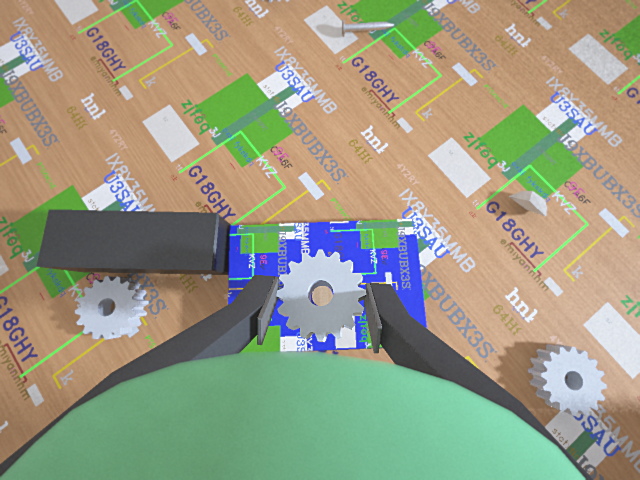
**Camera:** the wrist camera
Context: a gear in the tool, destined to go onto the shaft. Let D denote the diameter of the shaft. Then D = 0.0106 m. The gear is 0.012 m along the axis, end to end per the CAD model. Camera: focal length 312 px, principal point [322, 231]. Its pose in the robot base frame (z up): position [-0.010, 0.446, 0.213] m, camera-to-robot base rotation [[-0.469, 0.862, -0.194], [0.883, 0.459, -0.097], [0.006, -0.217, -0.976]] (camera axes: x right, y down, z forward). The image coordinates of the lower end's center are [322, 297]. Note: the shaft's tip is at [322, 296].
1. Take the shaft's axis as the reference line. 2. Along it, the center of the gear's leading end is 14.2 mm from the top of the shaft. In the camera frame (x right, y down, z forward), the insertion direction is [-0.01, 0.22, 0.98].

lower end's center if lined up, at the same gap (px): [322, 295]
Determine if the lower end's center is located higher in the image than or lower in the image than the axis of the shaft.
lower
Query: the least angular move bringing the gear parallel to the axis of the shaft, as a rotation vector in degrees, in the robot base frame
[-8, 5, 0]
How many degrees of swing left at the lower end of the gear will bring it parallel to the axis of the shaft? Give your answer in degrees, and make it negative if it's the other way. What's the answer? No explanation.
5
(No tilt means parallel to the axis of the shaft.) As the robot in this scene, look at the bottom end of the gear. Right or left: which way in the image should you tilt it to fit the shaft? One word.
left
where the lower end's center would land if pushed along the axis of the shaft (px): [322, 297]
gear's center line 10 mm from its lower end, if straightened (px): [322, 297]
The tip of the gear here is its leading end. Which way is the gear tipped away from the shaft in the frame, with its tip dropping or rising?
dropping
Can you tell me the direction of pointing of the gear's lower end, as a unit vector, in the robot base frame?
[0.09, 0.15, -0.98]
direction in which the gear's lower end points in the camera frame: [0.08, 0.36, 0.93]
